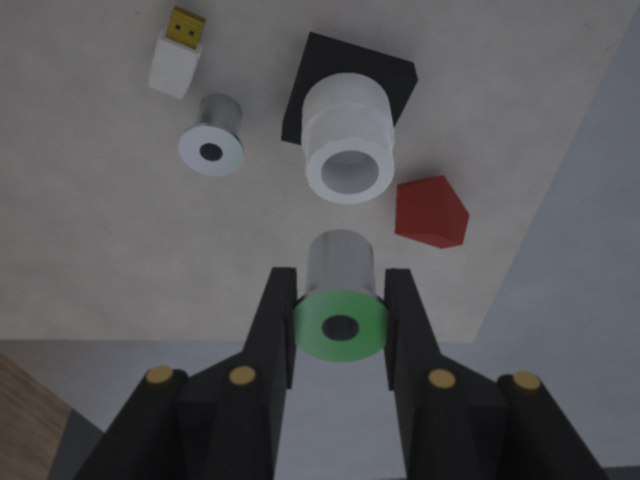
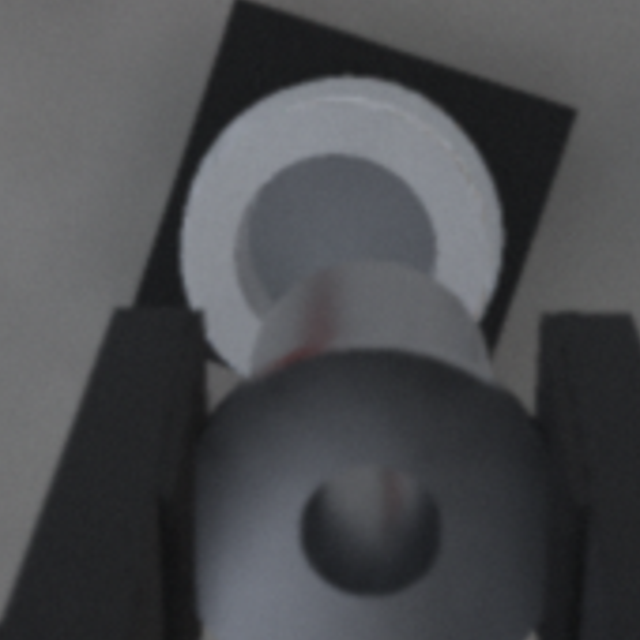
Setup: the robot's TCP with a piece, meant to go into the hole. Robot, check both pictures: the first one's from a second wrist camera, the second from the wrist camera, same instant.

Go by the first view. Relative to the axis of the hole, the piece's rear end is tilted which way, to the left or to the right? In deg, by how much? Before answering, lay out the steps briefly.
Leading end at (340, 255)
20 mm back along its center line: (340, 302)
If it were straight, that would be at (342, 312)
The difference has a component of 1.4 px to the left
At about 3.7 px/mm, that's 1.4 / 3.7 = 0.4 mm
Its rear end leans asin(0.4 / 20) = 1° that way, so its leading end points to the right
Answer: Left, 1°
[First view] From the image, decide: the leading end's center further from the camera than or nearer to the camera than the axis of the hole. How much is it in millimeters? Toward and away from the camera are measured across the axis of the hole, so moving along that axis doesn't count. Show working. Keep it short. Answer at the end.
Leading end at (340, 255), hole at (349, 173)
Gap along the axis ≈ 42.9 mm
Pushed straight in, it lands at (337, 162)
Its miss has a component of 11.2 px nearer to the camera
Scale that way ≈ 2.08 px/mm
Offset = 11.2 / 2.08 = 5.4 mm
Answer: Nearer, 5.4 mm
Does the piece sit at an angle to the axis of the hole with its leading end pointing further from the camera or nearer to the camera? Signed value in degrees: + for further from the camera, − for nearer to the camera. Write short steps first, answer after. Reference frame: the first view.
Leading end at (340, 255)
20 mm back along its center line: (340, 302)
If it were straight, that would be at (342, 312)
The difference has a component of 8.3 px nearer to the camera
At about 2.04 px/mm, that's 8.3 / 2.04 = 4.1 mm
Its rear end leans asin(4.1 / 20) = 12° that way, so its leading end points further from the camera
Answer: +12
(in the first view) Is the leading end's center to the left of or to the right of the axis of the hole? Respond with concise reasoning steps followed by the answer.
Leading end at (340, 255), hole at (349, 173)
Gap along the axis ≈ 42.9 mm
Pushed straight in, it lands at (337, 162)
Its miss has a component of 12.2 px to the left
Scale that way ≈ 2.74 px/mm
Offset = 12.2 / 2.74 = 4.5 mm
Answer: Left
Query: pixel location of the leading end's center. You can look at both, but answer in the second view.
(369, 373)
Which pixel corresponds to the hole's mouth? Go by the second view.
(335, 255)
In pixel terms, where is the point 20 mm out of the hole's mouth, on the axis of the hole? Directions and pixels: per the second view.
(326, 277)
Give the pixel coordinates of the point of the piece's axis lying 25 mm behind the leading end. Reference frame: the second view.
(370, 506)
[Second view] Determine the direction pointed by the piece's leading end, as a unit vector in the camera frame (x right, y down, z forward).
[0.02, -0.24, 0.97]
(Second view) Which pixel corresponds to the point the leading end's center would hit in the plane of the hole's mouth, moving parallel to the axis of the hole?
(379, 303)
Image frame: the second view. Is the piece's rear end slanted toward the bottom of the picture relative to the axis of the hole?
Yes
